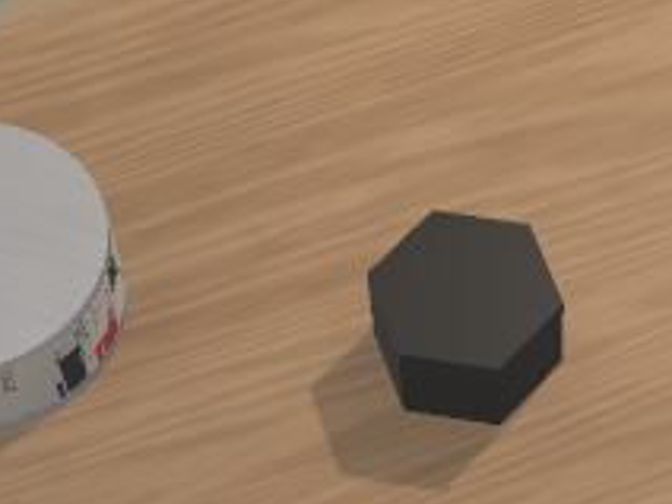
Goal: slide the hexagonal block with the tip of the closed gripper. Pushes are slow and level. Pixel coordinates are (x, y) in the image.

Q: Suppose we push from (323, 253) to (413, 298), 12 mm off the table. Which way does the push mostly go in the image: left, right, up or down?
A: right

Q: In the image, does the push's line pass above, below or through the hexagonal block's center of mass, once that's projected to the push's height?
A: Through it

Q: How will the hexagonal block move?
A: It slides along with almost no turn.
